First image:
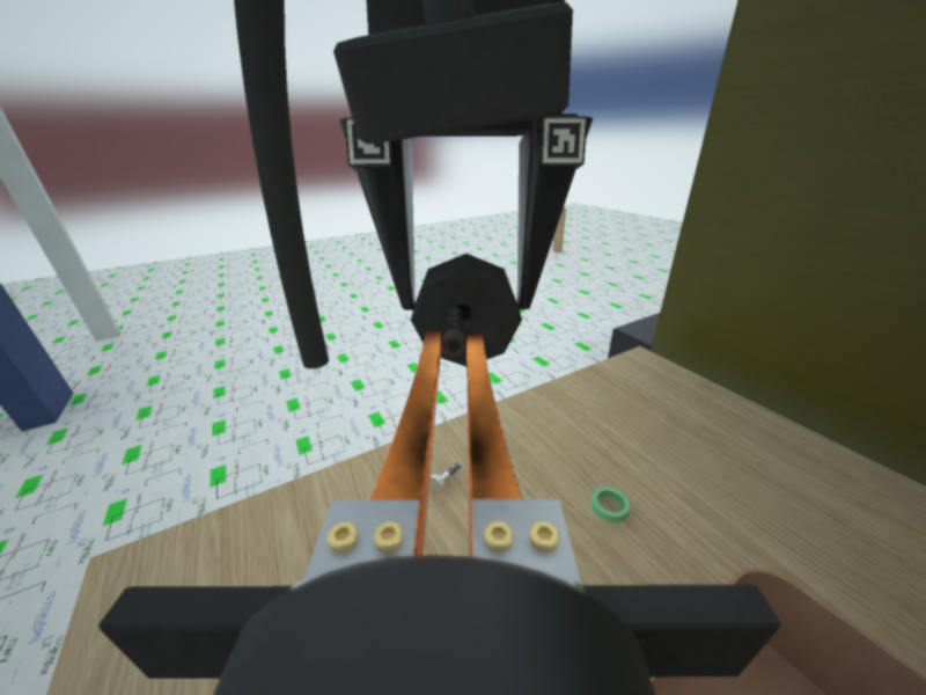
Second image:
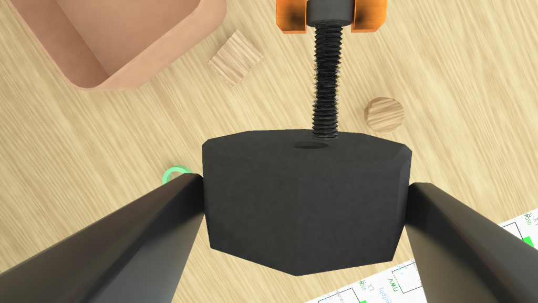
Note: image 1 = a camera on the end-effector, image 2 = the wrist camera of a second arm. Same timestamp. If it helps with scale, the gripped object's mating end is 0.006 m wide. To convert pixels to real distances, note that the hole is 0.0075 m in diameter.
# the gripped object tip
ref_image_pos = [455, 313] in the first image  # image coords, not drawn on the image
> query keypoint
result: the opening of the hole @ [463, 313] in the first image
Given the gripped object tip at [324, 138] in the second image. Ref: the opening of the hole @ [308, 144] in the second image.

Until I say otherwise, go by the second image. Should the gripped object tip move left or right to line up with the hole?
left
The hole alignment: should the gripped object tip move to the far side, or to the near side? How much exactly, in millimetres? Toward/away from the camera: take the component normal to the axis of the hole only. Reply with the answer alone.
0.6 mm to the far side
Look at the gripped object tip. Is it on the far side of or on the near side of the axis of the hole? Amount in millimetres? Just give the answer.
0.6 mm to the near side
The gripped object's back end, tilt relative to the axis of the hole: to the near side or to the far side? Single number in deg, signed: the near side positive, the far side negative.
0
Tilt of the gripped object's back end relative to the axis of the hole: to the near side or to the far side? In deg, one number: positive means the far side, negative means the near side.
0
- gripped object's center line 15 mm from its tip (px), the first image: [454, 329]
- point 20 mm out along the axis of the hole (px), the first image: [463, 334]
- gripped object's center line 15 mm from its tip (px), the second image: [327, 69]
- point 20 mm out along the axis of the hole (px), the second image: [310, 53]
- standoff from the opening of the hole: 1.7 mm
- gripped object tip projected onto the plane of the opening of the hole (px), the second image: [324, 145]
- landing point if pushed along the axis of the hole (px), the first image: [455, 311]
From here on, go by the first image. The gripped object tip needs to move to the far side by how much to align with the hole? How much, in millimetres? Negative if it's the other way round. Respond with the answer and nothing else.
+0.6
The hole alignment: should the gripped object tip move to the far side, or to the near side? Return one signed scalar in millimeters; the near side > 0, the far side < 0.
-0.6
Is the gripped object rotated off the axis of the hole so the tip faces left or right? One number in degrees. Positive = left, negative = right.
0
